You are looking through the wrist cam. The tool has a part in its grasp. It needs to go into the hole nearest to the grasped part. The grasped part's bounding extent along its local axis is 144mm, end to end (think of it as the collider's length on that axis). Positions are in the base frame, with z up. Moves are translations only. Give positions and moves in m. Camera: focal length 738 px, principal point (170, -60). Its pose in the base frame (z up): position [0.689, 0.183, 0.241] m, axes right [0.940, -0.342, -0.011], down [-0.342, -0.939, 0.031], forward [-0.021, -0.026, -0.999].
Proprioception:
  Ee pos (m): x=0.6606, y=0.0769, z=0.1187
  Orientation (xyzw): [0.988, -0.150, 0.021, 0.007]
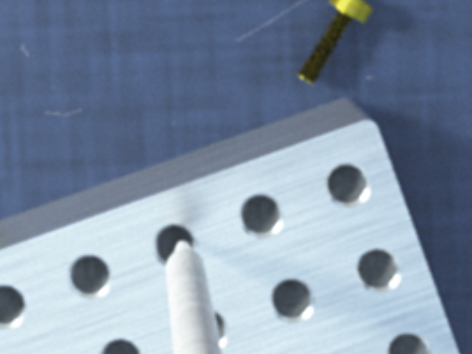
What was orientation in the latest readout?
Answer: [0.988, -0.150, 0.021, 0.007]
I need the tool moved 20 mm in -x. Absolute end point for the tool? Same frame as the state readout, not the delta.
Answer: x=0.6406, y=0.0769, z=0.1187
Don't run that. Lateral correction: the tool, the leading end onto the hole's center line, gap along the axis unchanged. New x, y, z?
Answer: x=0.6575, y=0.0750, z=0.1187
